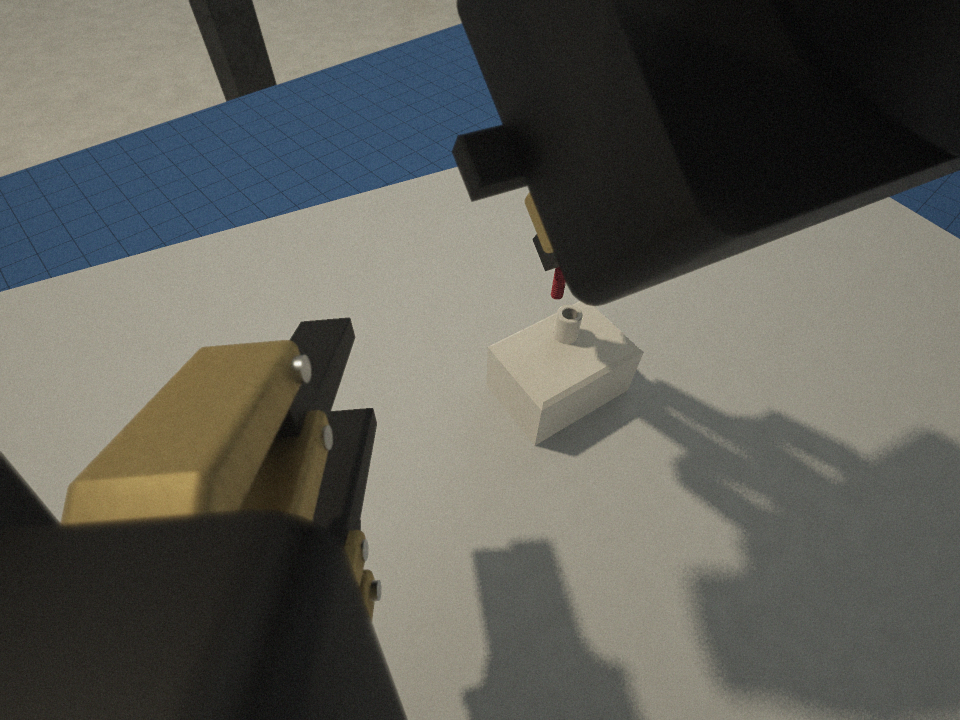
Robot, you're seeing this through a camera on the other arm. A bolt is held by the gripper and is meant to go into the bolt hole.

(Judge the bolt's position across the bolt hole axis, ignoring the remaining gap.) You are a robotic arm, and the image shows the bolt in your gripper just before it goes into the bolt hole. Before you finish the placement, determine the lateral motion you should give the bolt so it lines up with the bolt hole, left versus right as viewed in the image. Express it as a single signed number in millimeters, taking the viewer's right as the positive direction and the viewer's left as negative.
+6.5 mm
